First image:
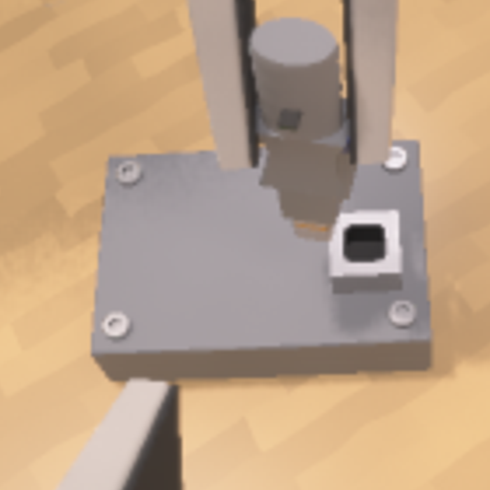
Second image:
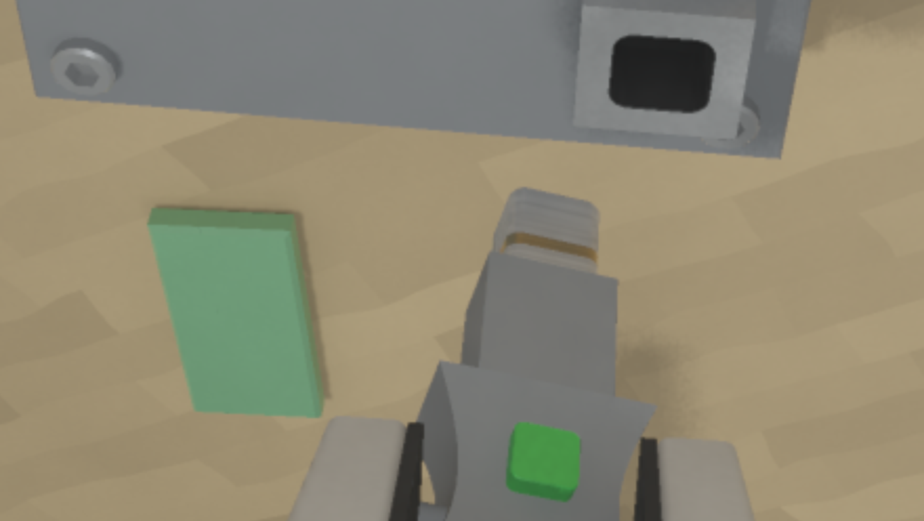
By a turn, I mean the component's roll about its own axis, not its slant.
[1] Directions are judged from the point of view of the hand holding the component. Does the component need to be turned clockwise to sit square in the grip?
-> No
